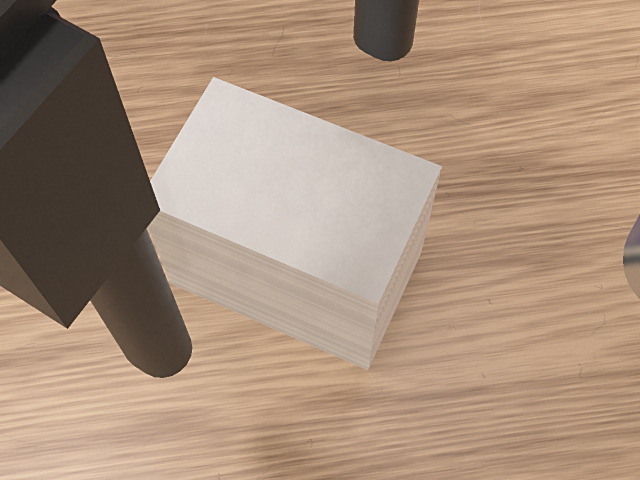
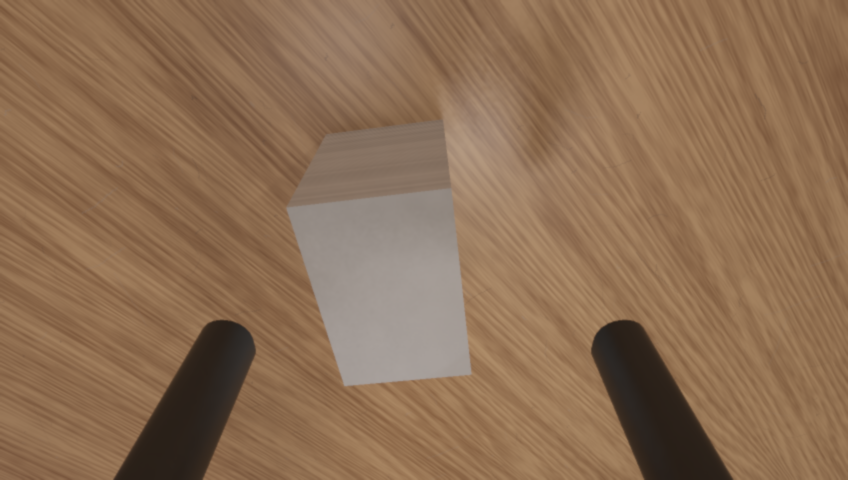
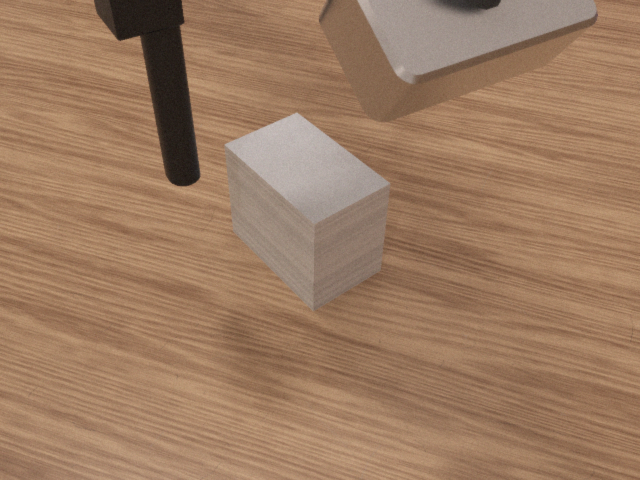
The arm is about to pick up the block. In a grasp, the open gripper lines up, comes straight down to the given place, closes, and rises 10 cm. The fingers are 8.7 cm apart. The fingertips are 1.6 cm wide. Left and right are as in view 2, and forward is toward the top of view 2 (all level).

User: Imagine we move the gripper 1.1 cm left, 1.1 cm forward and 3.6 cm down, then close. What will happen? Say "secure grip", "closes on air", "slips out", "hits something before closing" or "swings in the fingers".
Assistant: secure grip

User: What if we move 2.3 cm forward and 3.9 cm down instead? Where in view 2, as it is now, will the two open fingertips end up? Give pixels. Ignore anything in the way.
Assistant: [281, 191] and [565, 191]
